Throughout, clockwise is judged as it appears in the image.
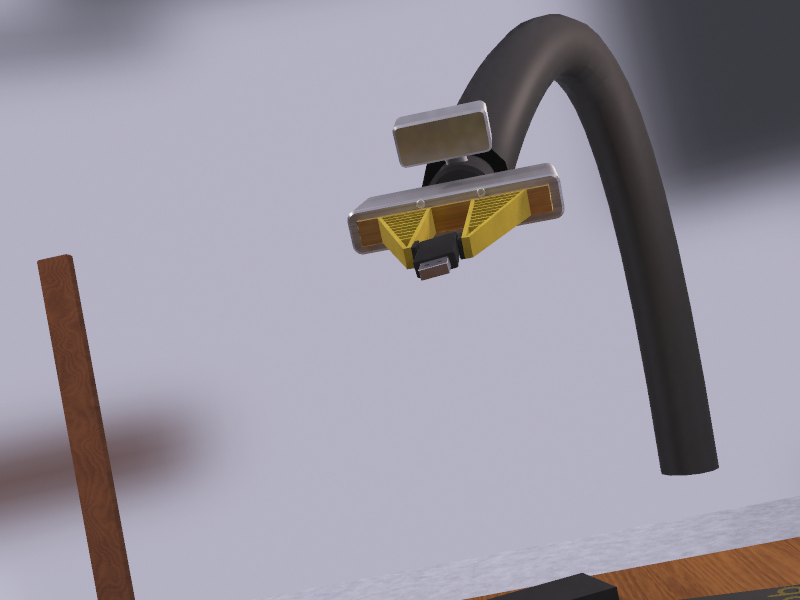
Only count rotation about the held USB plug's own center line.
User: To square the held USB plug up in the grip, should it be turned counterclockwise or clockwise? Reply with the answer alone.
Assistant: Clockwise
